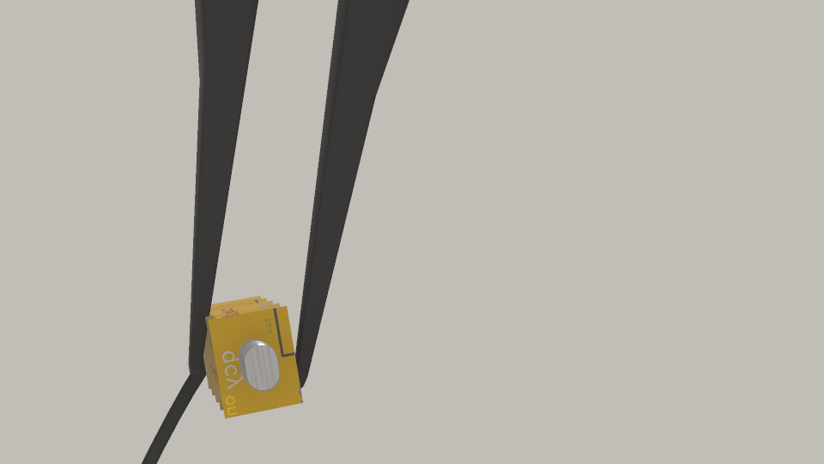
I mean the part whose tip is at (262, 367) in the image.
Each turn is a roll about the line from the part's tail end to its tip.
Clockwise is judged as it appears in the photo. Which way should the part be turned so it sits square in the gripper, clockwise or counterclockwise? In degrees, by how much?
Clockwise, 19°

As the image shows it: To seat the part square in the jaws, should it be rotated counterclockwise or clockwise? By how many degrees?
Clockwise, 19°
